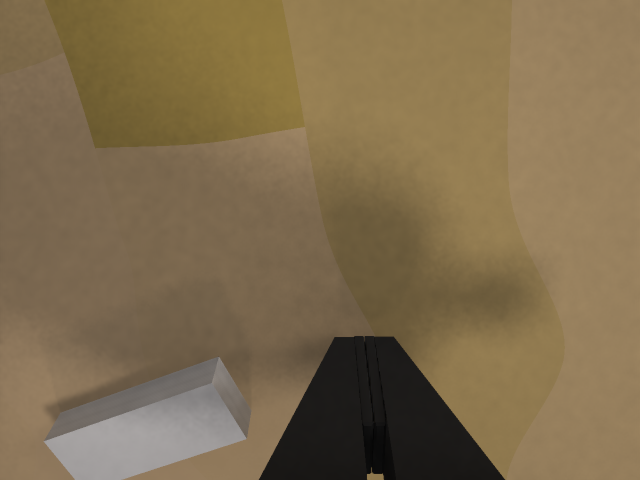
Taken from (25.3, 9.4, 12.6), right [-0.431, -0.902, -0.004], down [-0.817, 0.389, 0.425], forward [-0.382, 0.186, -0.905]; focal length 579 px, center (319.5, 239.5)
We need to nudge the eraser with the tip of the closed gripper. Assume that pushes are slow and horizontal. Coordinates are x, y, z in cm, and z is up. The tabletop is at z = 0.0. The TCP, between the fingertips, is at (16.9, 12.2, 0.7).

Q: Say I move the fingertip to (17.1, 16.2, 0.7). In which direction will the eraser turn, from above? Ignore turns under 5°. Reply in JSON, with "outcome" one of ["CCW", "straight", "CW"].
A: {"outcome": "straight"}

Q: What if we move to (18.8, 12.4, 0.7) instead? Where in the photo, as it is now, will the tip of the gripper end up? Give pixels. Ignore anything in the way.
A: (324, 302)

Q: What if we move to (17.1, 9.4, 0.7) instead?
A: (465, 310)

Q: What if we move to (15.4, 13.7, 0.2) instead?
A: (335, 408)

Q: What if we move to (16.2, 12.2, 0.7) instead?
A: (374, 378)

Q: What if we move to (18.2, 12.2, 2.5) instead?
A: (345, 363)
